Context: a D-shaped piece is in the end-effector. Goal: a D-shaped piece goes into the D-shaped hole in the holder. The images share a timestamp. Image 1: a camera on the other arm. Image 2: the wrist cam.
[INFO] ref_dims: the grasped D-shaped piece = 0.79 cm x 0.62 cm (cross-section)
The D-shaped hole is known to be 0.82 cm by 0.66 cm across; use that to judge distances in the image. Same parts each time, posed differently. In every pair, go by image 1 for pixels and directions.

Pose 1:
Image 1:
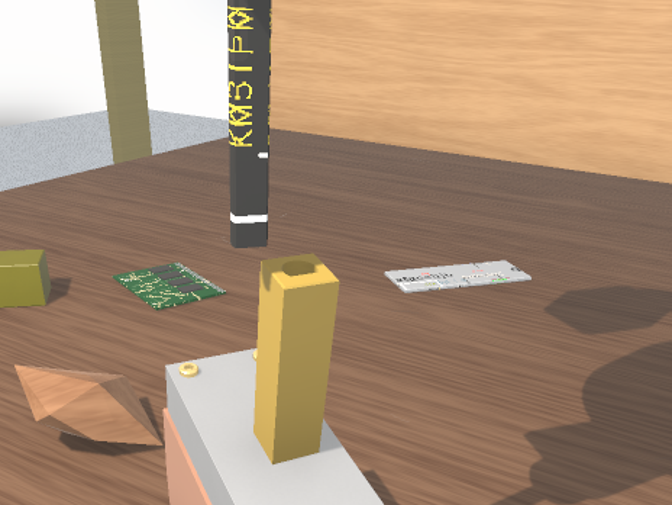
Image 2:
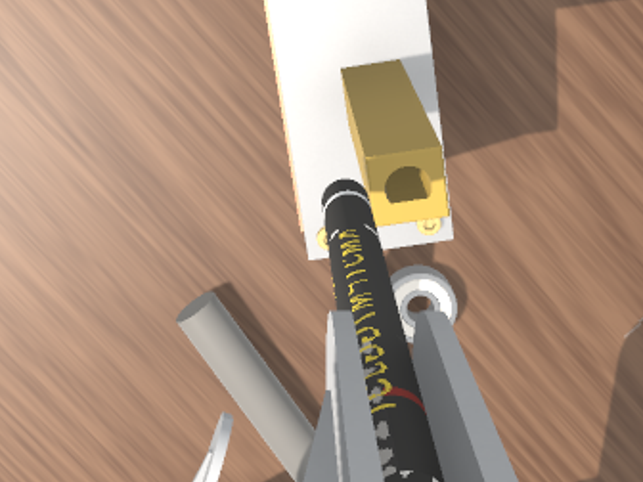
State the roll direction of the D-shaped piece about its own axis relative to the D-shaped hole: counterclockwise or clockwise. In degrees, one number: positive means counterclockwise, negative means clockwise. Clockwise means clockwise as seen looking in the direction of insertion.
-9

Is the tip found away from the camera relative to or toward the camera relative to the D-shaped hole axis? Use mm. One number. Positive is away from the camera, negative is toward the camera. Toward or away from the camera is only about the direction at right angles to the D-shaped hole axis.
-2

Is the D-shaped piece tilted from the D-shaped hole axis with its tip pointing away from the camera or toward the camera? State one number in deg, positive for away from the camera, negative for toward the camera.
-3

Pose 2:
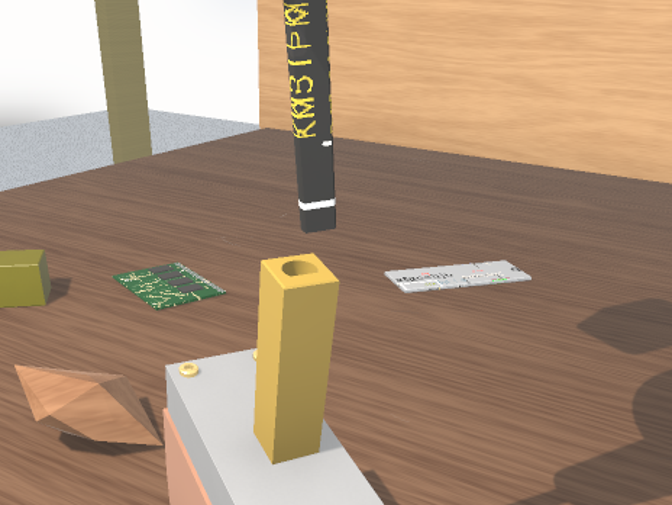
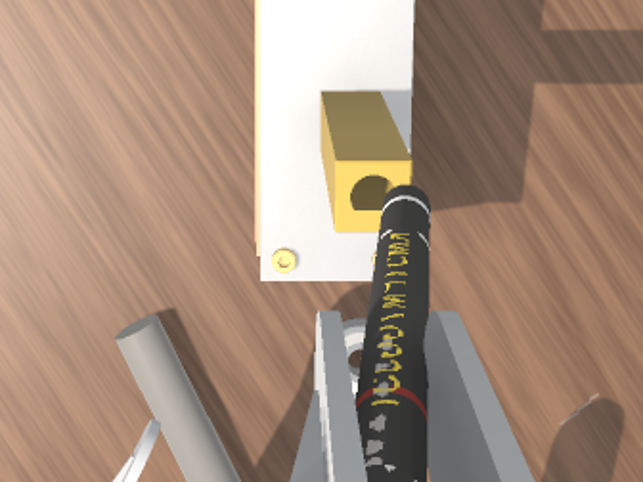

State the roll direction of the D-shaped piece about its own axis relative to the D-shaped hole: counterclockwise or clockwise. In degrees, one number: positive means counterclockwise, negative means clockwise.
-12

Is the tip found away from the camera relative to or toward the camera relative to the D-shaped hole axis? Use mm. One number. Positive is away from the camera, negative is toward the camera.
+3

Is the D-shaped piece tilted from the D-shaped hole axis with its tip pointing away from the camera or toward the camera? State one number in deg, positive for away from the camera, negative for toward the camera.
+5

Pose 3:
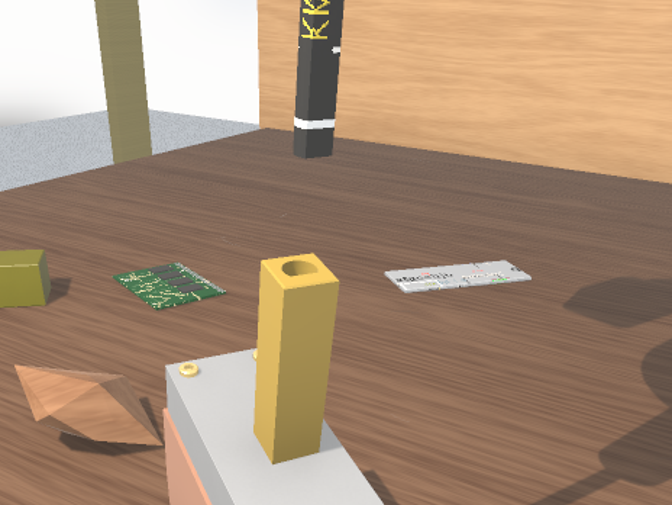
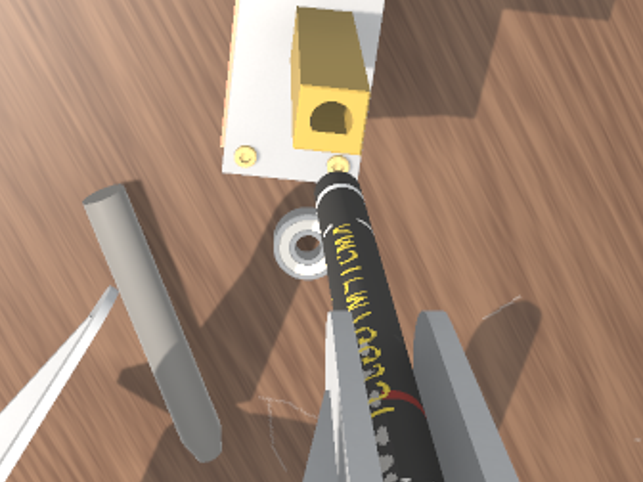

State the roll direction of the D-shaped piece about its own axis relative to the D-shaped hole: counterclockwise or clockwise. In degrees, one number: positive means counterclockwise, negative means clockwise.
+8

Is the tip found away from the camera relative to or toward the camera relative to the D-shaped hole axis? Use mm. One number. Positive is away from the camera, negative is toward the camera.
-1

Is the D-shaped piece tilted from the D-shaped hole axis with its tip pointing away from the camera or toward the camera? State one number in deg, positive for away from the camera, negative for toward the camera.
-5

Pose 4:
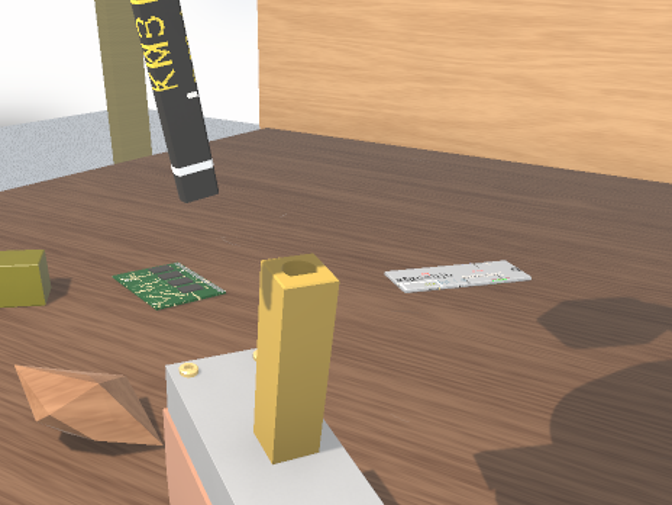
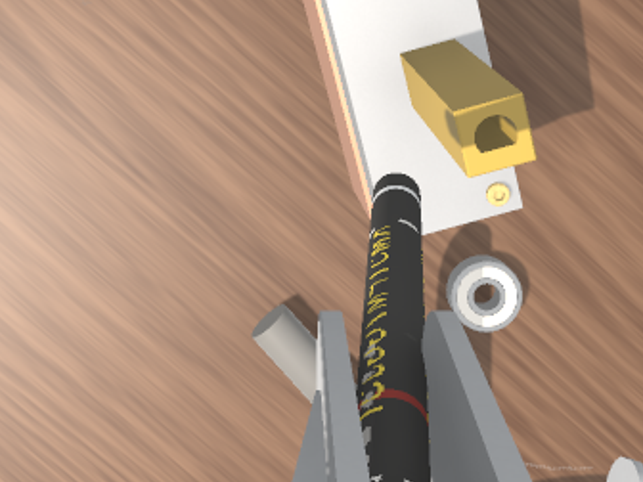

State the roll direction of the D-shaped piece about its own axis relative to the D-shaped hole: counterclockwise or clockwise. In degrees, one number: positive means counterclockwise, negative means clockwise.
-1

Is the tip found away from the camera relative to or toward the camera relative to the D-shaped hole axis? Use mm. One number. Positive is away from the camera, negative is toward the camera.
-7

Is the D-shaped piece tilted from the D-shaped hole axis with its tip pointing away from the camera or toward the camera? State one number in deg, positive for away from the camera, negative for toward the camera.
+4

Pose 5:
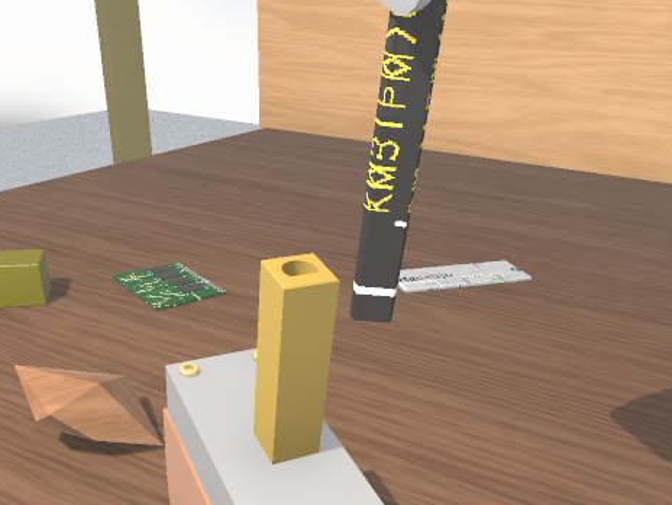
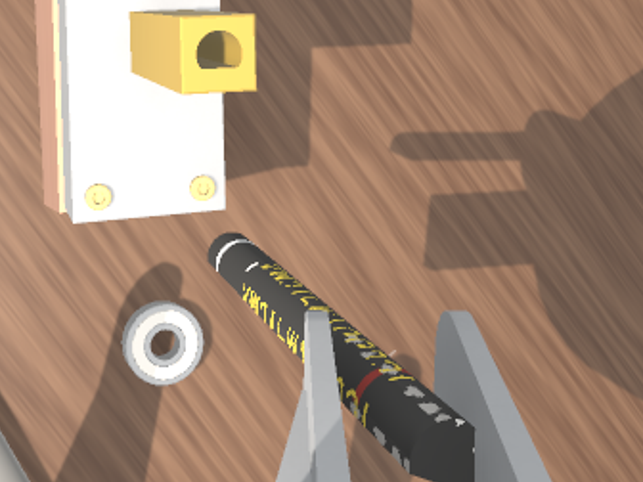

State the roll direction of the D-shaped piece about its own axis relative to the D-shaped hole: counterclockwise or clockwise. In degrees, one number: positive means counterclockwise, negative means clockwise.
-25

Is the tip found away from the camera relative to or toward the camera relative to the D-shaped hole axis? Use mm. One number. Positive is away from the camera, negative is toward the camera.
-29

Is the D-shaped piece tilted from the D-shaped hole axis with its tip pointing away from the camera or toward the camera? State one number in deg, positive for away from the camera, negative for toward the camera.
0
